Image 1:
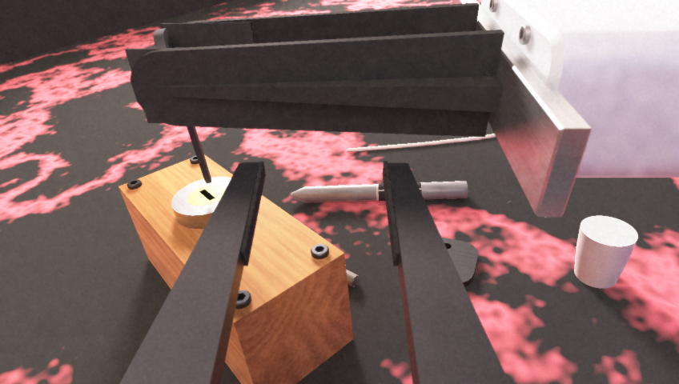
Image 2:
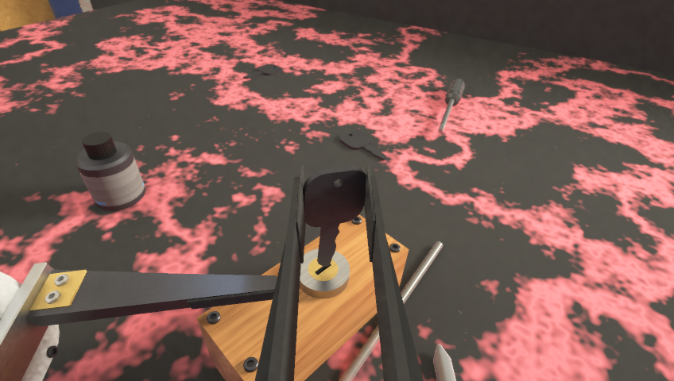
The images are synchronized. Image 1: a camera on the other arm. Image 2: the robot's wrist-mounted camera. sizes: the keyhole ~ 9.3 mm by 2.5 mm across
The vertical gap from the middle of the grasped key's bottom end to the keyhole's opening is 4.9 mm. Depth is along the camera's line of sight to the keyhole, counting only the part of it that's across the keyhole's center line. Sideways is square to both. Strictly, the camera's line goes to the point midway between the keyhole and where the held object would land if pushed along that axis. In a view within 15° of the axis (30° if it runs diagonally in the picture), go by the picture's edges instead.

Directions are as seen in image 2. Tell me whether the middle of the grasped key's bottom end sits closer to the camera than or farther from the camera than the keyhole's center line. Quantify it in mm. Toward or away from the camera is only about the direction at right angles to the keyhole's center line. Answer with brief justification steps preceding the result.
Image 2: tip at (326, 264), keyhole at (323, 268)
Image 1: tip at (209, 181), keyhole at (207, 194)
Let g be the gap along the axis, d the offset away from image 2's camera, and s the offset to the right in image 2
s ≈ 1.3 mm
In image 2 it looks 1.8 mm out along the axis: 0.62 g + 0.78 d = 1.8
In image 1 it looks 2.0 mm across the axis (right is positive): -0.89 d + 0.45 s = 2.0
Solving: g = 4.9 mm, d = -1.6 mm
Answer: 1.6 mm closer
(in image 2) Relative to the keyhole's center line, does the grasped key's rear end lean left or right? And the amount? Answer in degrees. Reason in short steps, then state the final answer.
Tip at (326, 264)
50 mm back along its center line: (337, 179)
If it were straight, that would be at (329, 183)
The difference has a component of 7.8 px right
At about 2.51 px/mm, that's 7.8 / 2.51 = 3.1 mm
Its rear end leans asin(3.1 / 50) = 4° that way, so its tip points left
Answer: 4° right
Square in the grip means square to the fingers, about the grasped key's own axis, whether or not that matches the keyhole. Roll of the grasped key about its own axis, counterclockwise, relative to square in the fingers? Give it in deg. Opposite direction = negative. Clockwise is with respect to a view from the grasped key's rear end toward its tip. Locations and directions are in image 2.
+21
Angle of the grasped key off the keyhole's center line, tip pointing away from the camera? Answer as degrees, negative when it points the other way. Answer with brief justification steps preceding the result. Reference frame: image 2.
If it were straight, the grasped key would be seen about 39° from end-on
It's seen about 43° from end-on
Its rear end leans 43 - 39 = 4° farther from the camera, so its tip points closer to the camera
Answer: -4
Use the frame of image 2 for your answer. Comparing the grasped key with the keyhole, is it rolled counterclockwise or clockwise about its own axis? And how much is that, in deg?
23° clockwise
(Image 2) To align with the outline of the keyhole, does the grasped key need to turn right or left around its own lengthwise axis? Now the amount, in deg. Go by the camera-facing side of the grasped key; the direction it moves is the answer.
23° right
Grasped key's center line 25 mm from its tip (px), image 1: (188, 118)
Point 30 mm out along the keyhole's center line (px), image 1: (185, 121)
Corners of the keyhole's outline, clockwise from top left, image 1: (198, 191), (204, 189), (215, 198), (209, 200)
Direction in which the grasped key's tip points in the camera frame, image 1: [0.15, 0.87, 0.46]
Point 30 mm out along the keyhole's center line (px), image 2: (324, 225)
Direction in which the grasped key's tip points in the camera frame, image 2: [-0.11, 0.81, 0.58]
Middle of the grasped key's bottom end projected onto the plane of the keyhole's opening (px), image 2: (325, 271)
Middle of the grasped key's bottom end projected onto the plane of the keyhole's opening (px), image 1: (212, 192)
